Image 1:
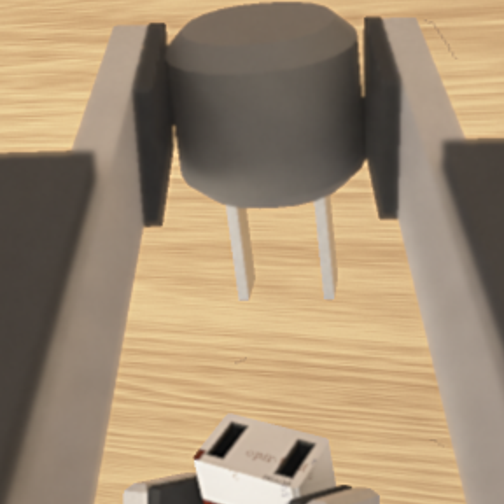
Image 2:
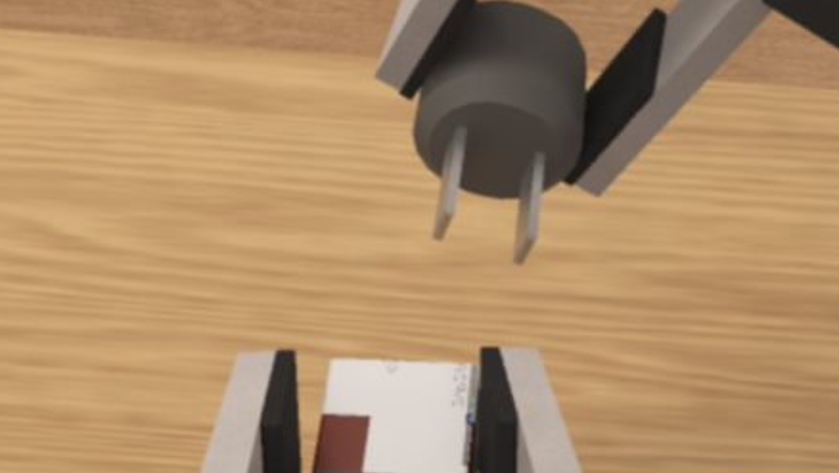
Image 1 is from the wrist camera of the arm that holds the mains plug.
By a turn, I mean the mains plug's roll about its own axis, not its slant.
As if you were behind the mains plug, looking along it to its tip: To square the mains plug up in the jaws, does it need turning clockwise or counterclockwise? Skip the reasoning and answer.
counterclockwise
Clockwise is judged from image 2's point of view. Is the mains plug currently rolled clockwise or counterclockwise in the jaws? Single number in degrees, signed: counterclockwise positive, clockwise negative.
9
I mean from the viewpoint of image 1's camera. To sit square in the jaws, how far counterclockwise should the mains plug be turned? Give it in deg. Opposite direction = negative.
9
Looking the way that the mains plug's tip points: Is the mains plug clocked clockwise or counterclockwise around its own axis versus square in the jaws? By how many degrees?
clockwise, 9°
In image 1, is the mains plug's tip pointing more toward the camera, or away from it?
away
